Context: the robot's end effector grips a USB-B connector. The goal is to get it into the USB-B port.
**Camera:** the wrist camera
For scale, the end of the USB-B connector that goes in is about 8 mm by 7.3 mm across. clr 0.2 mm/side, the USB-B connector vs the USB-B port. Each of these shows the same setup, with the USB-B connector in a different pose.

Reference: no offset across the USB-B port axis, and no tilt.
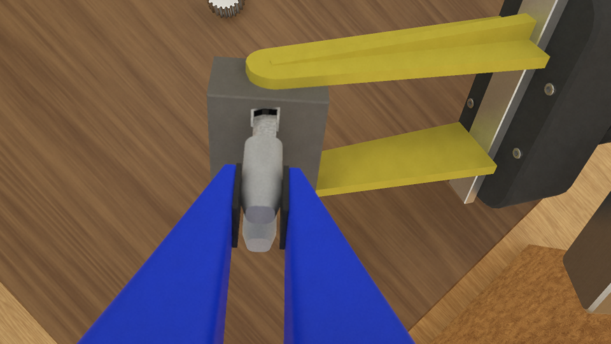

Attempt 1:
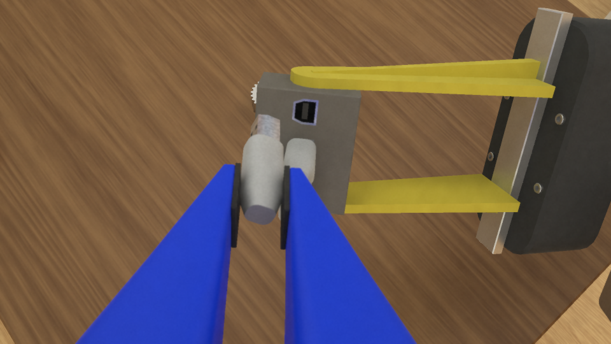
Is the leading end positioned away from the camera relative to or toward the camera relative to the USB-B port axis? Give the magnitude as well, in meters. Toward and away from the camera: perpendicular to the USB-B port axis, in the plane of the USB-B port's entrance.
toward, 0.002 m
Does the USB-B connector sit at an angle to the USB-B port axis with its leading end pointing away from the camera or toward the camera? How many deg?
toward, 19°

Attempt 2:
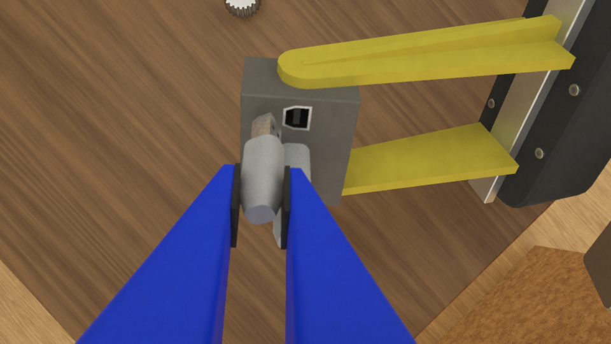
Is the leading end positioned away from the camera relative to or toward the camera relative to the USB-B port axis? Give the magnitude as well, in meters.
toward, 0.001 m
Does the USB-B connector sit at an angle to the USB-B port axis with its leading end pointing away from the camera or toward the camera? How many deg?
0°

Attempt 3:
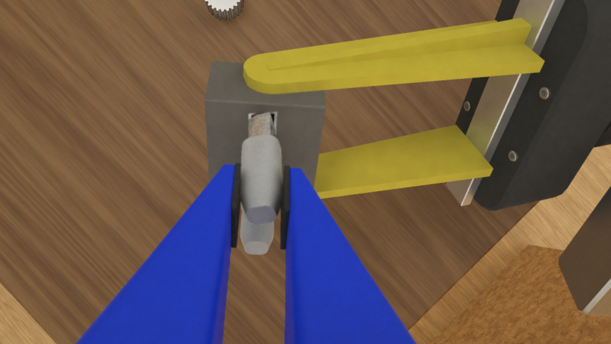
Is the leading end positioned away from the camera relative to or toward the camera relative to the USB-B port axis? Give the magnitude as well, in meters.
toward, 0.003 m
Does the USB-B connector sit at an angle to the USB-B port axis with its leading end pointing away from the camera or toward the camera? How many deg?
toward, 1°

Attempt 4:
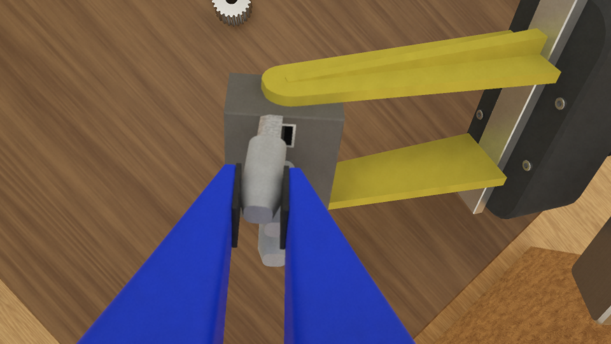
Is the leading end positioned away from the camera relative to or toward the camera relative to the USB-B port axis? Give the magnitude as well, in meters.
toward, 0.005 m
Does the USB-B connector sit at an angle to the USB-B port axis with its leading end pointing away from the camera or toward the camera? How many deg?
0°

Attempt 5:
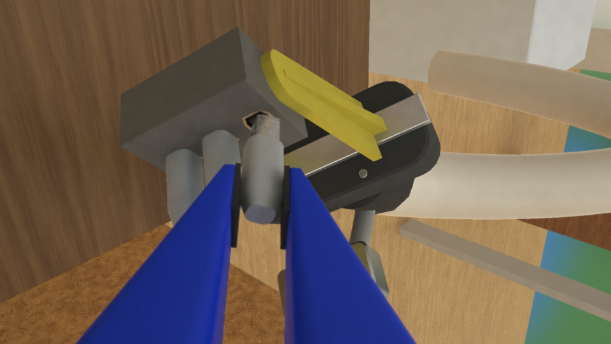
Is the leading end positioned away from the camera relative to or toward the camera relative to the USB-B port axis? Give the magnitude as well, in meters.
toward, 0.002 m
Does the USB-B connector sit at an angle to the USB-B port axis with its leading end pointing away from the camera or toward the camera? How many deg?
away, 15°

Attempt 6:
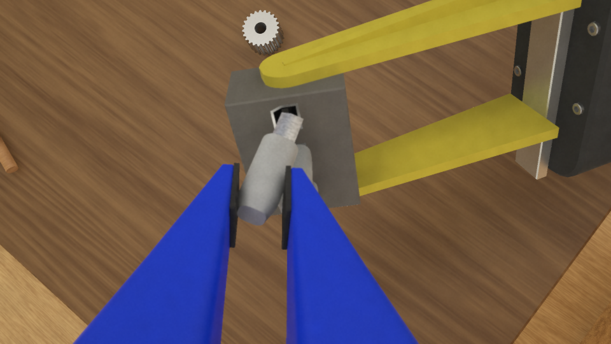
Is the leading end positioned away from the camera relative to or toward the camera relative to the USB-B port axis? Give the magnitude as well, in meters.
toward, 0.001 m
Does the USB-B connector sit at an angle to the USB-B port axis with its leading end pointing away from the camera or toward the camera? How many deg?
toward, 9°

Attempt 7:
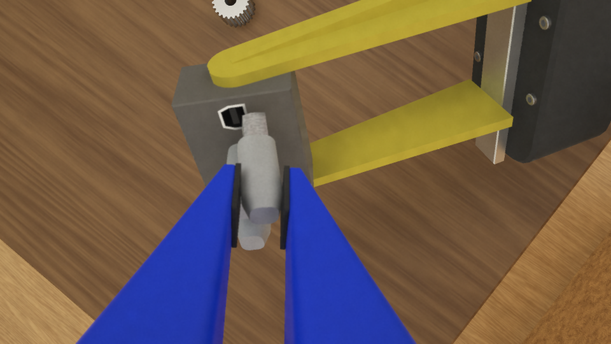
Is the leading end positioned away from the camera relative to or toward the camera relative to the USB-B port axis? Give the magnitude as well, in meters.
toward, 0.002 m
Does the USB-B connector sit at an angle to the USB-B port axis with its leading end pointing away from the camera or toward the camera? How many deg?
toward, 1°
